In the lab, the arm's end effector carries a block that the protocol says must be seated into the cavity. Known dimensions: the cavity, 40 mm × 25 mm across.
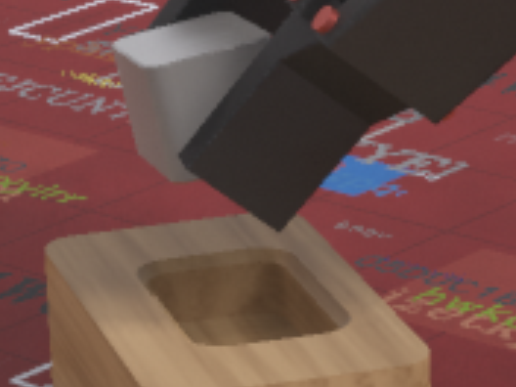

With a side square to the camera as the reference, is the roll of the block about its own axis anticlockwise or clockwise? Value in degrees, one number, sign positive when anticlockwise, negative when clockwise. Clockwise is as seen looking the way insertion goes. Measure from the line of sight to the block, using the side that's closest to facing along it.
9.4
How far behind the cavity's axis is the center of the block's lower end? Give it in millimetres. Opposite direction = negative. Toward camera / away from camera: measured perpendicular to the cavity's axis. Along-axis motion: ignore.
11.0
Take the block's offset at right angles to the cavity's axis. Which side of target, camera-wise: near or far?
Far.
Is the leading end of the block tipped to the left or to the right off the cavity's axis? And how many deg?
Right, 11.2 deg
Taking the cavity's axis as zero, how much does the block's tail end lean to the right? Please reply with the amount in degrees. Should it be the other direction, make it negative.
-11.2
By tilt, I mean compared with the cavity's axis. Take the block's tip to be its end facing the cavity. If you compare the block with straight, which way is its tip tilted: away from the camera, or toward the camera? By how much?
Toward the camera, 6.6 degrees
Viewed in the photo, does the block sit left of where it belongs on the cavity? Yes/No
Yes
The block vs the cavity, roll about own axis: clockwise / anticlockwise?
Clockwise
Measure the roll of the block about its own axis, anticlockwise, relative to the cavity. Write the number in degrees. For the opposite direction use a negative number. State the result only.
-2.9
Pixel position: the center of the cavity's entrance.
[240, 295]
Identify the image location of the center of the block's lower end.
[216, 152]
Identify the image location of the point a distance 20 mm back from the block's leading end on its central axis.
[189, 40]
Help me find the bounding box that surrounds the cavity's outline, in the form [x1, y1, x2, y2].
[140, 248, 347, 345]
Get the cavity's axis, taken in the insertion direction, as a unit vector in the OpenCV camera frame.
[0.07, 0.95, 0.30]
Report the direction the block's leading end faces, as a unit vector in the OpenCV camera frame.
[0.25, 0.95, 0.16]
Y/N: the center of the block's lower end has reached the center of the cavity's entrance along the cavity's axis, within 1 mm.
No
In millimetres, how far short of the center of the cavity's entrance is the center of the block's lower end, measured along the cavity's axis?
22.3 mm
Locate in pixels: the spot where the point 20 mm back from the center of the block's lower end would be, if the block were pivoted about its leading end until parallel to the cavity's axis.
[212, 40]
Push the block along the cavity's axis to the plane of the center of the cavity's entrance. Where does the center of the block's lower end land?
[221, 273]
